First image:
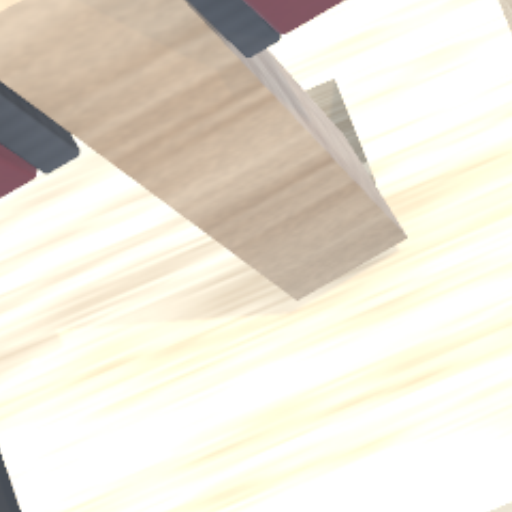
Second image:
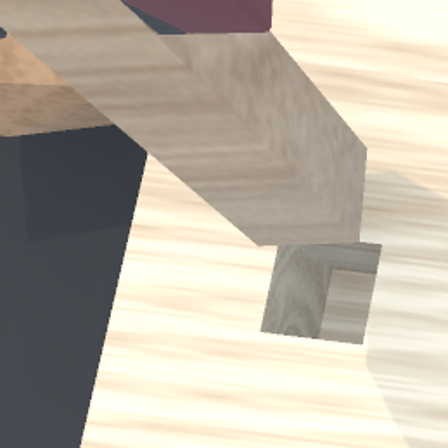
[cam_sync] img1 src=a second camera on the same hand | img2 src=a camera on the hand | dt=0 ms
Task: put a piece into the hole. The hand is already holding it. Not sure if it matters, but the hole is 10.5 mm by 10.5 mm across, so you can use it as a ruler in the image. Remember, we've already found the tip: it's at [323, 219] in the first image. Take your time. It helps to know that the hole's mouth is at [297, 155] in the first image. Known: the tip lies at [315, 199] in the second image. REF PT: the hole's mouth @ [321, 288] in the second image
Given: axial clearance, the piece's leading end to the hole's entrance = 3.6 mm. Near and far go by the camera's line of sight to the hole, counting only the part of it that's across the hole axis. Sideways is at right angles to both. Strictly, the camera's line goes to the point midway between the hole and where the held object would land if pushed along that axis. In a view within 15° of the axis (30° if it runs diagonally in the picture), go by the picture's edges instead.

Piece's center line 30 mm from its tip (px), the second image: [167, 48]
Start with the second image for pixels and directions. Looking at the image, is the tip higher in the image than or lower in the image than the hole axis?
Higher
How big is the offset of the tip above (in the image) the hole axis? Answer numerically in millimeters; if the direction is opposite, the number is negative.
8
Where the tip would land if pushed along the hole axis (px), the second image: [328, 209]
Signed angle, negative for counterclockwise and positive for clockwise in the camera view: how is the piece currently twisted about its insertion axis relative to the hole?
-9°
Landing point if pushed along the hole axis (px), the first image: [340, 234]
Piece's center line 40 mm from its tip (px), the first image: [117, 28]
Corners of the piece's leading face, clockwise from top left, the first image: [246, 201], [343, 147], [399, 237], [302, 292]
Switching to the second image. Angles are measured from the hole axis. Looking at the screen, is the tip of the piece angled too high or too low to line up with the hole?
Too low
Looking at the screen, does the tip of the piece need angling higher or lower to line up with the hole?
Higher
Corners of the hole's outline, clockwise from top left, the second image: [280, 231], [382, 244], [362, 345], [259, 332]
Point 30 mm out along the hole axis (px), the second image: [189, 200]
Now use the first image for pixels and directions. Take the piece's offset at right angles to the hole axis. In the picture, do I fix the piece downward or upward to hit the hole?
Fix it upward in the picture.
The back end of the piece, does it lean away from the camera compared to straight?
No
